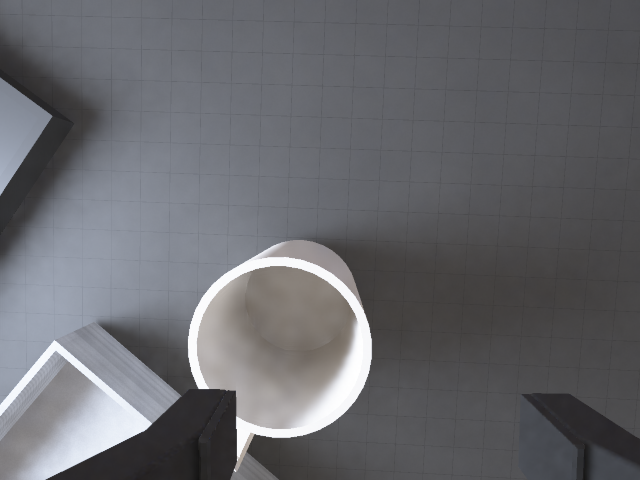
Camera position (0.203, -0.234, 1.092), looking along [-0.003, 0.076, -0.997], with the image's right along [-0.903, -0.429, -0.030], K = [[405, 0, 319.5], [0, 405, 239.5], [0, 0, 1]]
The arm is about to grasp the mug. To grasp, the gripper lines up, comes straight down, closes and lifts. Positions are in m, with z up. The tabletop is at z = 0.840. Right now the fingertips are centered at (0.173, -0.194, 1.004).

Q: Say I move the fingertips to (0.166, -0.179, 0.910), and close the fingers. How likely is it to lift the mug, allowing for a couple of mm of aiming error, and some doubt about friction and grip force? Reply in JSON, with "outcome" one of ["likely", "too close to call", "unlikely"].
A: {"outcome": "likely"}
